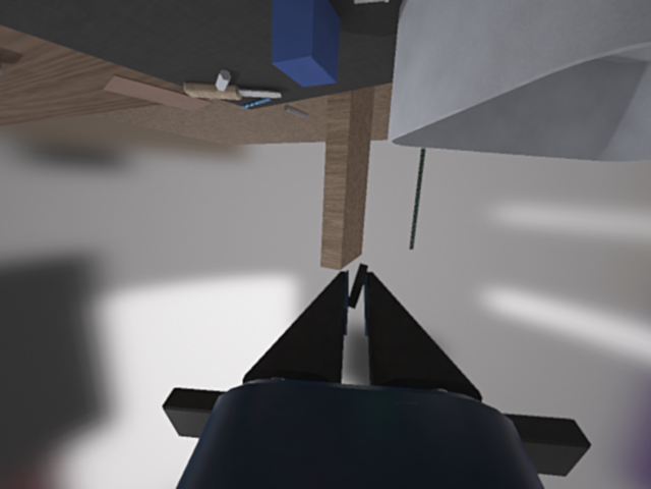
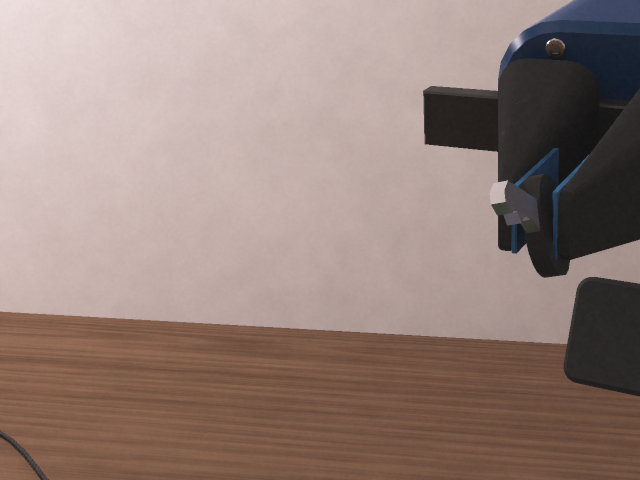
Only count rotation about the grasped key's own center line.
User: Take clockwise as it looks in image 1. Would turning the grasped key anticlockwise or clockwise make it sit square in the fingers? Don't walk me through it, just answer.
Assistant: Anticlockwise

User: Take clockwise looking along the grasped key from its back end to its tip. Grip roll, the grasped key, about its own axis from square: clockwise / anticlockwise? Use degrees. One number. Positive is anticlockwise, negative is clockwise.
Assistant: -17

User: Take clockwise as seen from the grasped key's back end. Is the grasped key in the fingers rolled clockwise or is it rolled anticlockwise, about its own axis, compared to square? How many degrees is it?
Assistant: Clockwise, 17 degrees

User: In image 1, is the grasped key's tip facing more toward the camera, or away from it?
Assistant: Away
